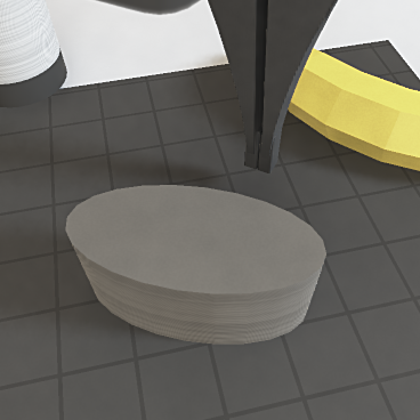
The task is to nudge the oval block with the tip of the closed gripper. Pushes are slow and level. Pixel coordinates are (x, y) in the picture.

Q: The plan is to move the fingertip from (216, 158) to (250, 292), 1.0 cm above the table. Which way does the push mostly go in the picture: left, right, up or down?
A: down

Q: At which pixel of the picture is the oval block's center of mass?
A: (195, 266)

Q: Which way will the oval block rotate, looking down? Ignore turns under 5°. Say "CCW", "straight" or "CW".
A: CW
